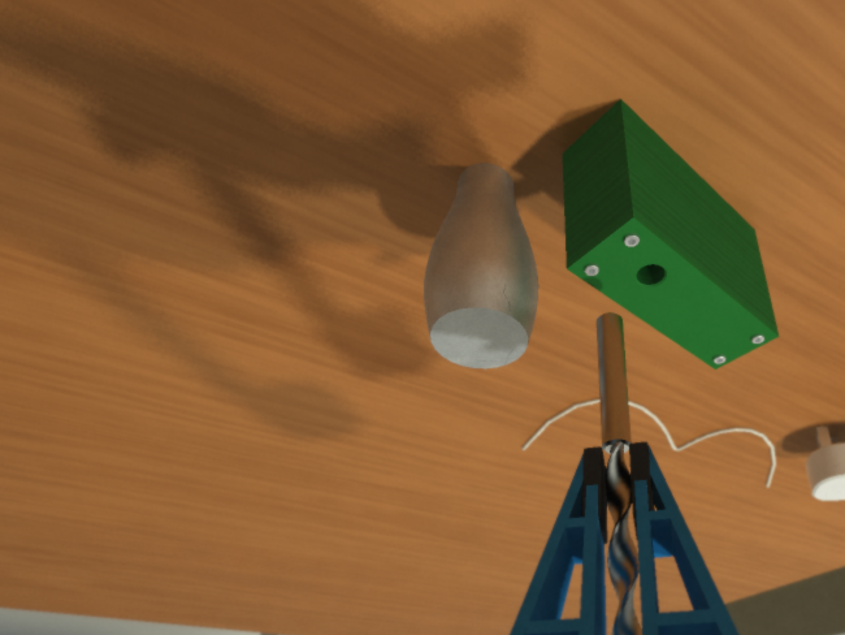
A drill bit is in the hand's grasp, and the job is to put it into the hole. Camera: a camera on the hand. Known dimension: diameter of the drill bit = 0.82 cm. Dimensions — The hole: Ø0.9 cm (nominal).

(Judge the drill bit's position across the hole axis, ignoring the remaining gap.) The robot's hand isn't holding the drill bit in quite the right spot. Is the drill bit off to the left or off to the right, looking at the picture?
It's off to the left.
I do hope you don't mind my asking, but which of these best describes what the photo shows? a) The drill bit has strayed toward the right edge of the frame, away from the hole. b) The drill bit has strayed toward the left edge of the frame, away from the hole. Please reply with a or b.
b
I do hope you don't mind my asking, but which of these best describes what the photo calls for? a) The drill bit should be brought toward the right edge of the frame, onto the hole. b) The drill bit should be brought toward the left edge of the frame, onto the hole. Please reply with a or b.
a
